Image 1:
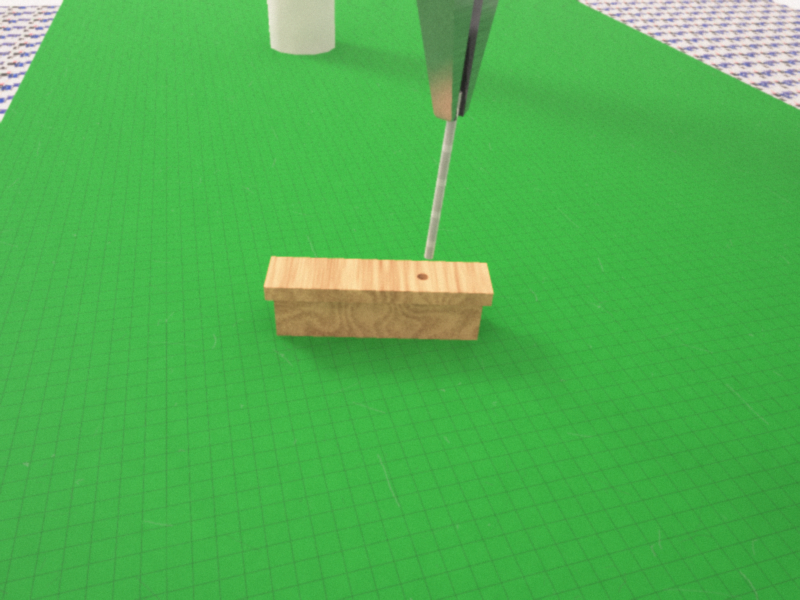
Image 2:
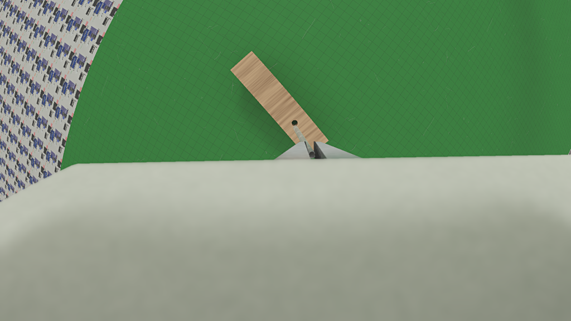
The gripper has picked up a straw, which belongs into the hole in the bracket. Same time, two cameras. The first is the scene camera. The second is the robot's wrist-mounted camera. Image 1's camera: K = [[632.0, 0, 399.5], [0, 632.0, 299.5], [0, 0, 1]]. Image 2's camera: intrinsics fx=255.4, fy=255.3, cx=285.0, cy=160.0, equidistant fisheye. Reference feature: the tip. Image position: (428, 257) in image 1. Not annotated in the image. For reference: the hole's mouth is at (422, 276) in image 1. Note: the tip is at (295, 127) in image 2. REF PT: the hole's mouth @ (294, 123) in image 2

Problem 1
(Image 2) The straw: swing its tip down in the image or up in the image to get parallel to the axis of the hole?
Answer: Down
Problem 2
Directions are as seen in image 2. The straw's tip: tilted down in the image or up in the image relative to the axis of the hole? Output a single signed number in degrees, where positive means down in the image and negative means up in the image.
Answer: -2
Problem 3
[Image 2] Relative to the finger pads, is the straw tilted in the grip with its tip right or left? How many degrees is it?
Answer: Left, 6°
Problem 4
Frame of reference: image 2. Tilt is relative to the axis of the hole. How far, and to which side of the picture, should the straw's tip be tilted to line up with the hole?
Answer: 4° to the right
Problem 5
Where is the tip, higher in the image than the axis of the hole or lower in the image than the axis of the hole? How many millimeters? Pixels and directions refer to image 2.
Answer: Lower, 2.2 mm
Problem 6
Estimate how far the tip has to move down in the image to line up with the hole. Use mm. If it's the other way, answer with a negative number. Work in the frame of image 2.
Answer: -2.2
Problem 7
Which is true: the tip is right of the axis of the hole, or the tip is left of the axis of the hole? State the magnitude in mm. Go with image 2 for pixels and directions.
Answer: 0.0 mm
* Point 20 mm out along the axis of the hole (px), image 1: (426, 240)
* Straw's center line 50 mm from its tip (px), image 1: (446, 152)
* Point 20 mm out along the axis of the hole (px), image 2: (295, 126)
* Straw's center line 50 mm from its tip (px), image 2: (304, 143)
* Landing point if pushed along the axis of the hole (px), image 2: (294, 125)
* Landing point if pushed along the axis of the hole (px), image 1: (426, 278)
